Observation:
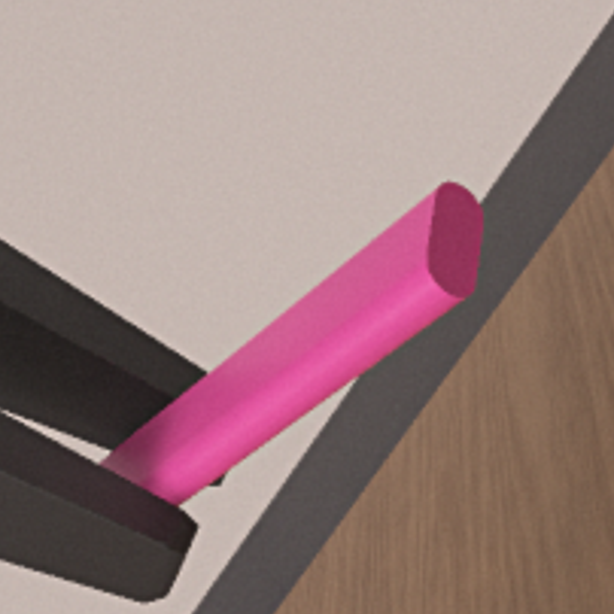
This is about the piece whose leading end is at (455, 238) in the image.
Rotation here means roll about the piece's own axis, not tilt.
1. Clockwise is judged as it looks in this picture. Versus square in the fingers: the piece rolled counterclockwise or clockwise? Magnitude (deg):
Counterclockwise, 12°
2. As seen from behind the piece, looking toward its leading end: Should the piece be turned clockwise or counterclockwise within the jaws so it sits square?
Counterclockwise
